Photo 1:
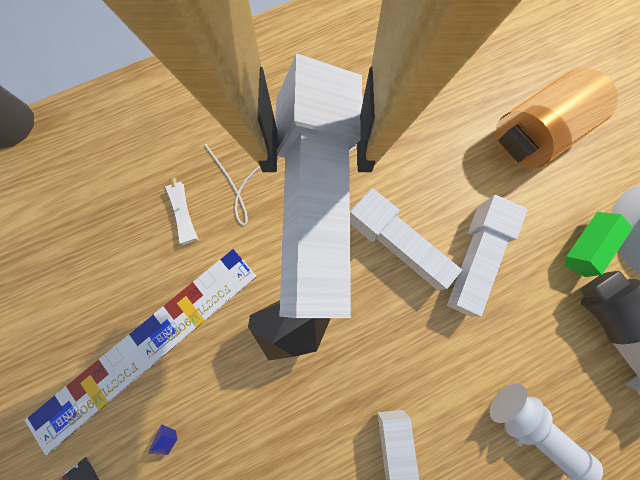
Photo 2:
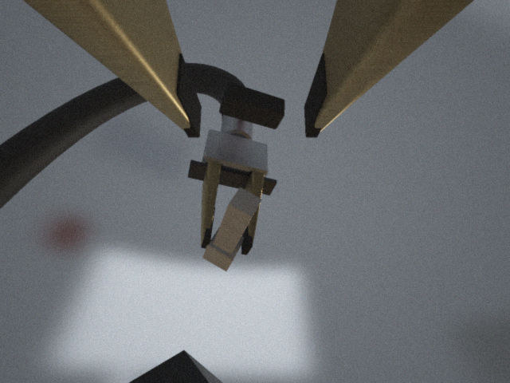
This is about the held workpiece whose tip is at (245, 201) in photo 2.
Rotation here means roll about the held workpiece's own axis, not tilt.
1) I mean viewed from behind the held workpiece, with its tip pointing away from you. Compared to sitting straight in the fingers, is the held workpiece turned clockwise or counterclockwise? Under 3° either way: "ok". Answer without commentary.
Counterclockwise

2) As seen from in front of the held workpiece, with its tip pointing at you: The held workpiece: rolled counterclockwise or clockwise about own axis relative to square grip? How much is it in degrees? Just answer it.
Clockwise, 23°
